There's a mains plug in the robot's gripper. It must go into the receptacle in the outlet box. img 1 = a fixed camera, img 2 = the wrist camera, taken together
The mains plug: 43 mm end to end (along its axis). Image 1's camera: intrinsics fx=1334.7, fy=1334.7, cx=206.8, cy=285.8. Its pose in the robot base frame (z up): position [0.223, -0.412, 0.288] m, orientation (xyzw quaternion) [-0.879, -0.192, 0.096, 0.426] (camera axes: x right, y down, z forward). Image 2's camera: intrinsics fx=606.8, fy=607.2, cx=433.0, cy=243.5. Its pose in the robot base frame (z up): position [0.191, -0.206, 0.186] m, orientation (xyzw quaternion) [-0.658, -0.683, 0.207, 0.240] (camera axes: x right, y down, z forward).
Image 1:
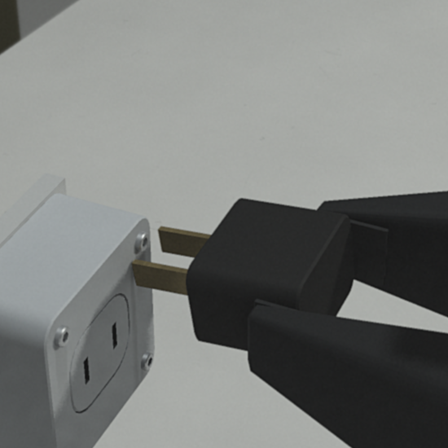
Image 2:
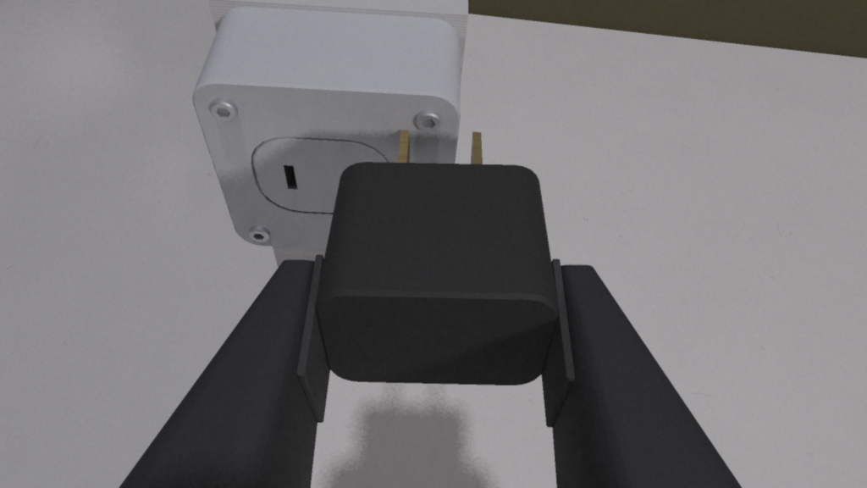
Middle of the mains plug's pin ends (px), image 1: [147, 255]
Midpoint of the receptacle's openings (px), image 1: [100, 353]
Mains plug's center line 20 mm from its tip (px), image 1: [228, 270]
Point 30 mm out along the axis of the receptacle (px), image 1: [227, 392]
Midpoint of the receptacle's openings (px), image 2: [323, 179]
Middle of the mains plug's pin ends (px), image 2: [440, 144]
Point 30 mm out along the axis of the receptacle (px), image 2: [300, 312]
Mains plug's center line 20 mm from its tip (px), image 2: [438, 221]
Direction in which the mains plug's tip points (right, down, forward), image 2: [0.02, -0.73, 0.69]
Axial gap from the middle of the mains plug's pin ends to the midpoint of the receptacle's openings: 0.5 mm
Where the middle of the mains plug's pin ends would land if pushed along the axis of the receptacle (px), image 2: [440, 142]
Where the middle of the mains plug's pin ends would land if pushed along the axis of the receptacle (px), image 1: [145, 254]
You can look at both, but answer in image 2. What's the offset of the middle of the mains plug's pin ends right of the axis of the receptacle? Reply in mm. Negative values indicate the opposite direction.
21.1
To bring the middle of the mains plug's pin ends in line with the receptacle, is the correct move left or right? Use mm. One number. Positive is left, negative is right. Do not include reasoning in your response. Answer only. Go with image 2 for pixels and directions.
21.1
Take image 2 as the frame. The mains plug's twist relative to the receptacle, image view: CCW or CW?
CCW
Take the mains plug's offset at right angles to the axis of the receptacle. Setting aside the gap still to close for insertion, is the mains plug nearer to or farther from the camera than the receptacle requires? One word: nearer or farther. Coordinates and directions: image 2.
nearer
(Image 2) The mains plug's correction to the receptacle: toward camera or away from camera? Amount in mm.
Away from camera, 13.3 mm.
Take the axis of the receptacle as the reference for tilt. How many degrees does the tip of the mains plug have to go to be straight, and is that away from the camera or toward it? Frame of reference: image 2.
6°, toward the camera
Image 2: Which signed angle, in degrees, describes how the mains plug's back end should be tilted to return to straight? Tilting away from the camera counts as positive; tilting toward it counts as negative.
+6°
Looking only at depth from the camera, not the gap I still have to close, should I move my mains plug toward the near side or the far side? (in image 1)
Toward the near side.
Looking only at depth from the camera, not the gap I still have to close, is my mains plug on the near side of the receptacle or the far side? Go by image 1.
It's on the far side.
